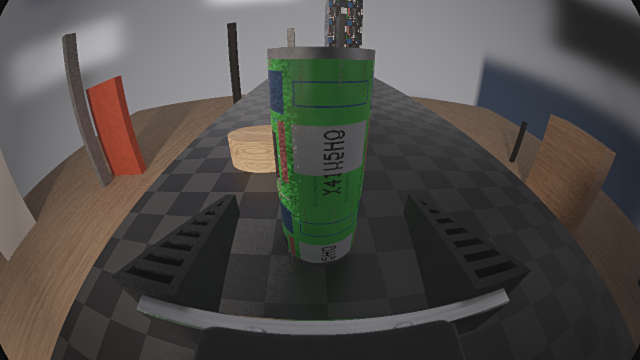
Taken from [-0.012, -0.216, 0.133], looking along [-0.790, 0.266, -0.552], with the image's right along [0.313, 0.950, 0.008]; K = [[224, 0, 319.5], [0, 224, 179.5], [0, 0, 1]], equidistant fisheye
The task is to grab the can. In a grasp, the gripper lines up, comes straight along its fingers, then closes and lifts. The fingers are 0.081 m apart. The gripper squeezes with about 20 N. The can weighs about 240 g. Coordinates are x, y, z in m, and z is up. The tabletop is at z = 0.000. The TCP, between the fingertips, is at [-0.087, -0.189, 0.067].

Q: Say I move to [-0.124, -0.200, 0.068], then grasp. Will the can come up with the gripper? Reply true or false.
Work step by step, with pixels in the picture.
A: Open fingertips: [220, 168] and [355, 167]
Their height above the table: 0.068 m
Way in: a finger hits the can at [359, 168].
Answer: false

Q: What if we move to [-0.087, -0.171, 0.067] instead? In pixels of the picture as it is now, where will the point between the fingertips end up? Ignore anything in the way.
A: [358, 197]

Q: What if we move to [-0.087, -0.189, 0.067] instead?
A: [322, 205]
